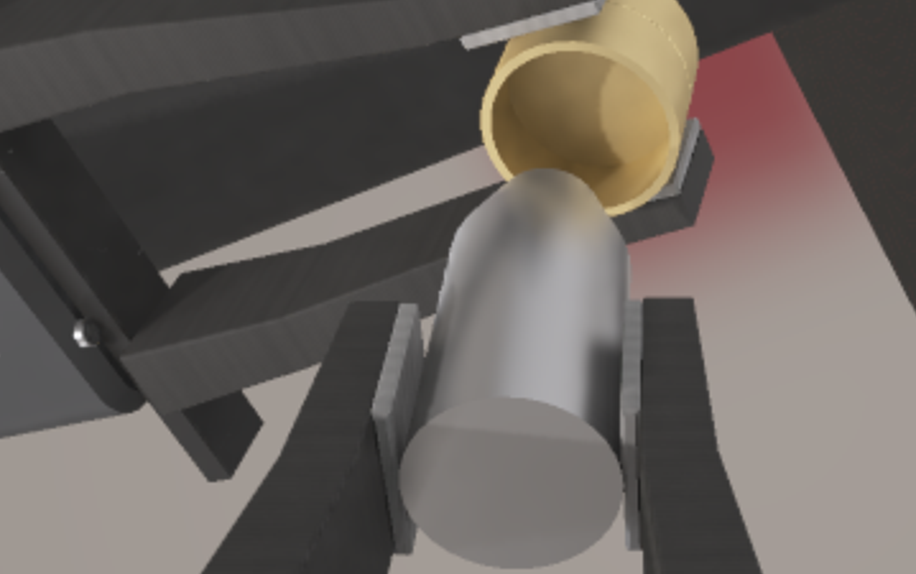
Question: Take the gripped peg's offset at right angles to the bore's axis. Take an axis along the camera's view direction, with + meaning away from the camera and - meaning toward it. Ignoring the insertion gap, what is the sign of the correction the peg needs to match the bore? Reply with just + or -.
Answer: -

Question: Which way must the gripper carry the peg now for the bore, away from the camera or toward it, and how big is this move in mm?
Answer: Toward the camera, 6 mm.

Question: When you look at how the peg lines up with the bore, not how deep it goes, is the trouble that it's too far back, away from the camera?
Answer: Yes

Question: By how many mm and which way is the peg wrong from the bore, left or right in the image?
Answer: 1 mm left

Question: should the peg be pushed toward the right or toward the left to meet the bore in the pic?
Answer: toward the right

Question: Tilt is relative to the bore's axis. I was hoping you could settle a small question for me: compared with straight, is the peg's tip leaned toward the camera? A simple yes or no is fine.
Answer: No

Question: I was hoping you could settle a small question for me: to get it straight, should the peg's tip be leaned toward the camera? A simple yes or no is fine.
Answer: Yes

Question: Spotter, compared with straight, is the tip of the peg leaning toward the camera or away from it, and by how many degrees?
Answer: Away from the camera, 6°

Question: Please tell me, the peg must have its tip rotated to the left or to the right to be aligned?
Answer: To the right.
